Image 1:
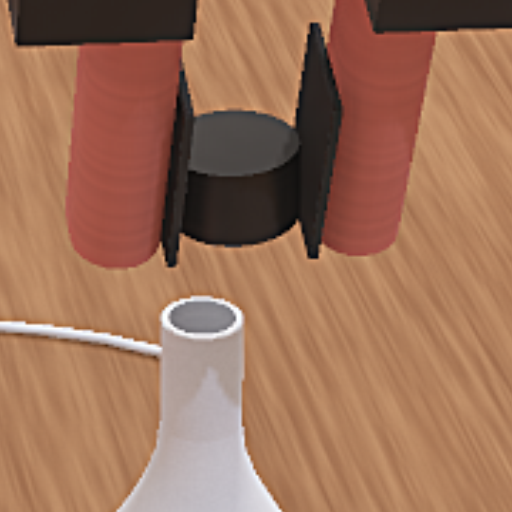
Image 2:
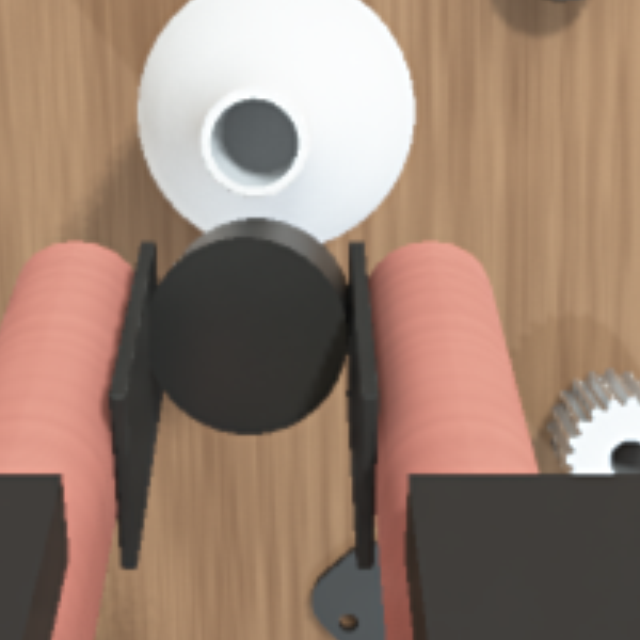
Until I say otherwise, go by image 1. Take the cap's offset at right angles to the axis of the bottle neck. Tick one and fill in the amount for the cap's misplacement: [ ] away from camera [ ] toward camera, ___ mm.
Toward camera, 13.9 mm
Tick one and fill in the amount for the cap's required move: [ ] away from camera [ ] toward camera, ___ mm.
Away from camera, 13.9 mm
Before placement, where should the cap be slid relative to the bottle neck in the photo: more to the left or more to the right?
It should be slid more to the left.
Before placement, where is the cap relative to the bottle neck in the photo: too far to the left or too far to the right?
It's too far to the right.
